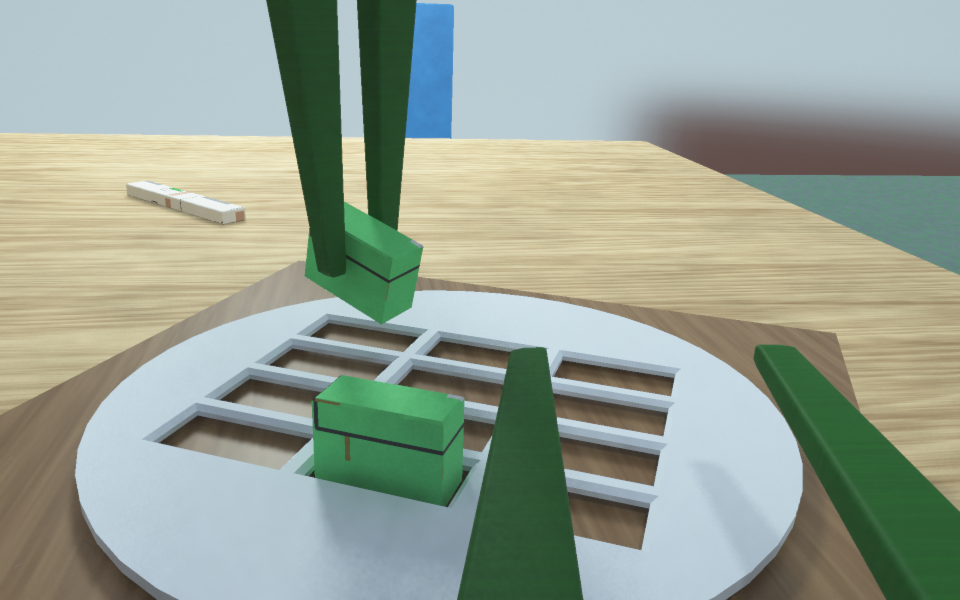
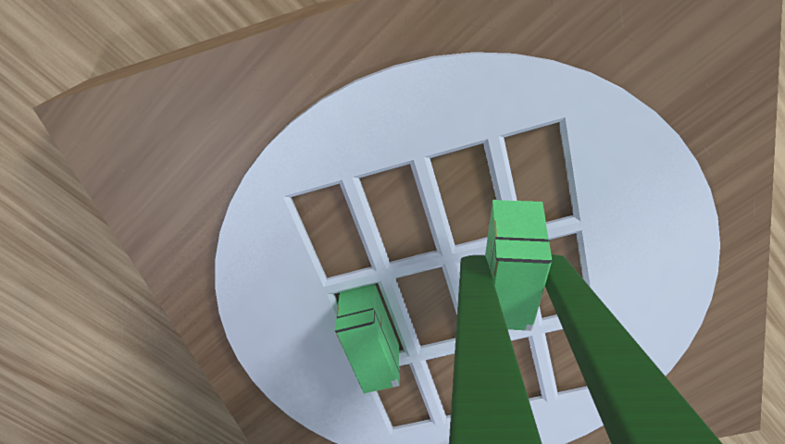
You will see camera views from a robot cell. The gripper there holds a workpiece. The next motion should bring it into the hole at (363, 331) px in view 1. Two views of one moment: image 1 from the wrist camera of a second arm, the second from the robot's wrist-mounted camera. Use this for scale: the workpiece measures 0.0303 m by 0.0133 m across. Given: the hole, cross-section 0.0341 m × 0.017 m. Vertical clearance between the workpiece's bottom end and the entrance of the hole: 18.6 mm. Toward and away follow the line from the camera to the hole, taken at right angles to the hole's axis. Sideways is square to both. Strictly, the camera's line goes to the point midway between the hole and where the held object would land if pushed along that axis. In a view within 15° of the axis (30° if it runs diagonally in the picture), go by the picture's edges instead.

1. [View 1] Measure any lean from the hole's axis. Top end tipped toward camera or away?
toward
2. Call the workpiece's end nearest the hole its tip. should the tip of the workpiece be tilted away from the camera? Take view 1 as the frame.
no
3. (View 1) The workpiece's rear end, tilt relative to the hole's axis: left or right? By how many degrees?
Right, 8 degrees
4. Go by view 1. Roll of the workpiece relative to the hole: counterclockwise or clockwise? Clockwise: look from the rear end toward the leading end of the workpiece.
Clockwise
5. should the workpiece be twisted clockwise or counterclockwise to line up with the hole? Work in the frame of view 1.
counterclockwise
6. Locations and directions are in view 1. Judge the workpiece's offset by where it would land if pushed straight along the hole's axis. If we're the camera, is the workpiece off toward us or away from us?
toward us
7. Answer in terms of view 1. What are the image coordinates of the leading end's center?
(357, 293)
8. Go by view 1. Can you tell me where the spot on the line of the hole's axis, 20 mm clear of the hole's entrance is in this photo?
(362, 272)
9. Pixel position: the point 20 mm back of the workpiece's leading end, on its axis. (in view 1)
(366, 234)
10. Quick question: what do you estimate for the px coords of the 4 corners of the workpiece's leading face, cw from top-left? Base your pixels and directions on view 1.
(307, 278), (336, 264), (408, 308), (381, 324)
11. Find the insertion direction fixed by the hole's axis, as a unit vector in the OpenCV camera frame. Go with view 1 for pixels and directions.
[-0.03, 0.94, 0.34]
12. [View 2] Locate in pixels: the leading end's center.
(510, 237)
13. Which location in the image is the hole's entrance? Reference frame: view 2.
(541, 180)
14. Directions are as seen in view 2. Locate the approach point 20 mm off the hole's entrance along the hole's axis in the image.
(559, 210)
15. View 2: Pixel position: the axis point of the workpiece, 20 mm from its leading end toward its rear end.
(515, 292)
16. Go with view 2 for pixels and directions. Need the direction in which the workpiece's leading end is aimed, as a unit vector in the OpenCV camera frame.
[0.09, -0.71, 0.70]
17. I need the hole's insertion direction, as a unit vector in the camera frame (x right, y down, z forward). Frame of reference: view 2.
[-0.01, -0.49, 0.87]
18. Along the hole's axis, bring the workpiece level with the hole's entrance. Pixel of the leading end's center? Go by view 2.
(498, 208)
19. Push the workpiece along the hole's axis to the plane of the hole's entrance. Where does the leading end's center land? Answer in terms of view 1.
(358, 351)
